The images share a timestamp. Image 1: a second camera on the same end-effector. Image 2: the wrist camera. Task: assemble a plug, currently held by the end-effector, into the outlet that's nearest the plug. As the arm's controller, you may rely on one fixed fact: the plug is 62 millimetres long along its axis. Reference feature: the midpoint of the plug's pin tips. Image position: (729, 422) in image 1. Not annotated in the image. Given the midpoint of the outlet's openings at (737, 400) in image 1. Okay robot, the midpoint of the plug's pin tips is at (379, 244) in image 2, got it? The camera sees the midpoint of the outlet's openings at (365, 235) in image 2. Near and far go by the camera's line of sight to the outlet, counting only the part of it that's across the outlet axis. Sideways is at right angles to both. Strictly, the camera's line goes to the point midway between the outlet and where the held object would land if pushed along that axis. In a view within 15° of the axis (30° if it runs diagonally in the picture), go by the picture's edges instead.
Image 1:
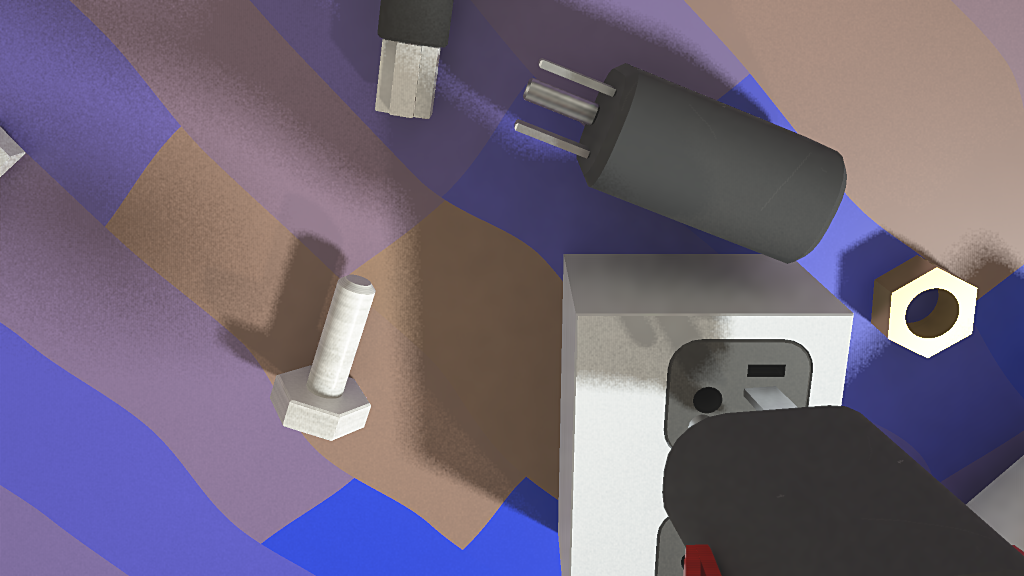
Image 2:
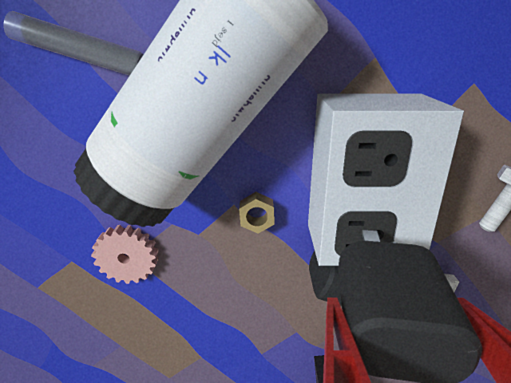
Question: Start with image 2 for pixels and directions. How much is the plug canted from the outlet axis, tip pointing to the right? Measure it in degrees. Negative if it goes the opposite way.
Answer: 7.1
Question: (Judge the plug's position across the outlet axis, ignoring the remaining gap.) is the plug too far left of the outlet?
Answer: no
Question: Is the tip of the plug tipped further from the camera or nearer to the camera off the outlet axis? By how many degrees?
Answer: Further, 5.7°
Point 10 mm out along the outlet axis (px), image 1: (750, 424)
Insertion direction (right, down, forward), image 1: [0.00, -0.32, 0.95]
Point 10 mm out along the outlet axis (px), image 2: (371, 246)
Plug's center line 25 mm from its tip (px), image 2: (389, 278)
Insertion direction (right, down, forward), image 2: [0.00, -0.42, 0.91]
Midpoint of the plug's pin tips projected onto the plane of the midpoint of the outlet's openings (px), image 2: (373, 234)
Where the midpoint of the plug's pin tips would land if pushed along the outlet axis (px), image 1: (719, 401)
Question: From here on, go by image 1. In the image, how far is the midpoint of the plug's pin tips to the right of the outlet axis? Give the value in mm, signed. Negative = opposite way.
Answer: -3.3
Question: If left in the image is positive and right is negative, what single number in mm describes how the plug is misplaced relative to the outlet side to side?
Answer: +3.3 mm
